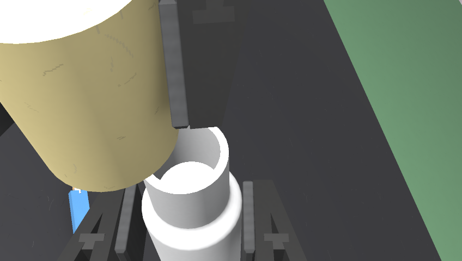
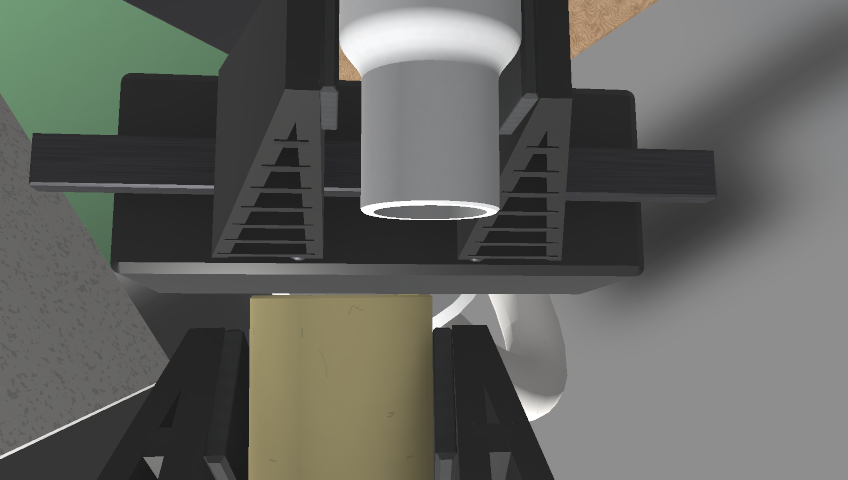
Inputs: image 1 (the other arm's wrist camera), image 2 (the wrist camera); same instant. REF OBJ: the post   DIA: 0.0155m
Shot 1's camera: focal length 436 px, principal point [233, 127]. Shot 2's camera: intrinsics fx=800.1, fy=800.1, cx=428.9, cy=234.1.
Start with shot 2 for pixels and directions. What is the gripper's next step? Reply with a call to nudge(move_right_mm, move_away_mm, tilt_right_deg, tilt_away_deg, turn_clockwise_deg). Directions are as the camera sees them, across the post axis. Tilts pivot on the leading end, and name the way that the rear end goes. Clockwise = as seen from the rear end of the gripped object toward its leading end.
nudge(9.8, -1.3, -1, -1, 0)
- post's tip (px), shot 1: [183, 151]
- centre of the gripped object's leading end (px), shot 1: [111, 131]
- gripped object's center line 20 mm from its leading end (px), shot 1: [71, 33]
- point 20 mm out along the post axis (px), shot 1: [168, 72]
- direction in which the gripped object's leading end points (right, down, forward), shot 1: [-0.01, 0.55, 0.84]
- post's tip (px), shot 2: [430, 212]
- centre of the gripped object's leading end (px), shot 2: [342, 294]
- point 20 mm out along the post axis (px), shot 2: [430, 393]
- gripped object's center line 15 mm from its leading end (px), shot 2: [342, 430]
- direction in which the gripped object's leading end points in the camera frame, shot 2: [-0.01, -1.00, 0.07]
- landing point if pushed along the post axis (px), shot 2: [343, 213]
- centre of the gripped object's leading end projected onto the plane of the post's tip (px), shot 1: [124, 161]
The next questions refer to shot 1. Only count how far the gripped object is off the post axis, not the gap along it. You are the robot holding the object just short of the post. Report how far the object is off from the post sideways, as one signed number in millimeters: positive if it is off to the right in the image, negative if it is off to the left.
-9.8 mm
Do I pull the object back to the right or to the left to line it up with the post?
right
